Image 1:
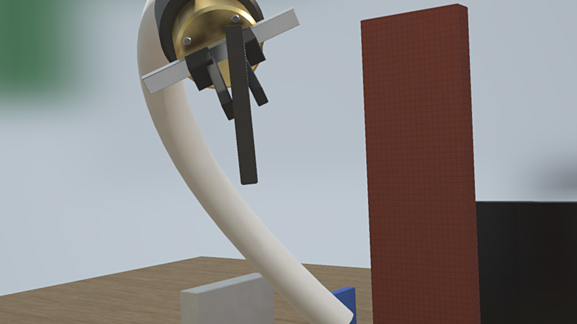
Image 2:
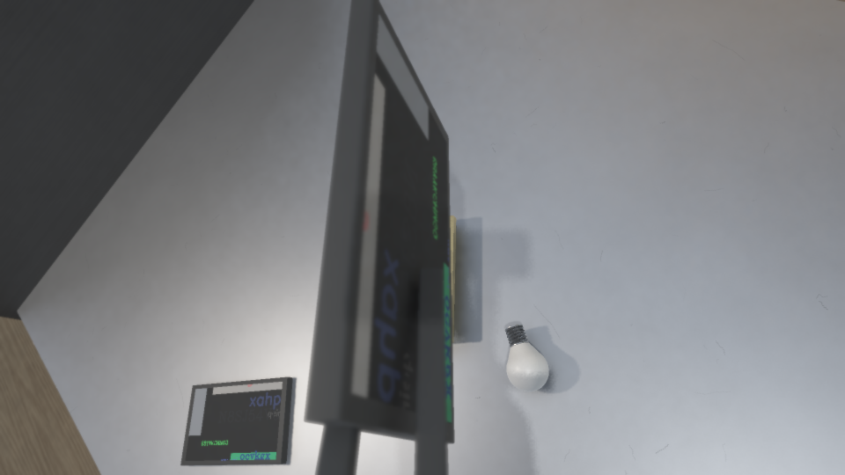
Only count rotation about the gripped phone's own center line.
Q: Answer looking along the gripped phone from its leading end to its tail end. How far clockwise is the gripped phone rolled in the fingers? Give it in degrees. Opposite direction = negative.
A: 20
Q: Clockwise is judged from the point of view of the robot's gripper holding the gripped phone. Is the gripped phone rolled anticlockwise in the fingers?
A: yes
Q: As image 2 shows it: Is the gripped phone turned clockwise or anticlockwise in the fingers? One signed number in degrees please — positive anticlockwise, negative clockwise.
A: 20
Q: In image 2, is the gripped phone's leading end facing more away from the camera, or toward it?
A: away
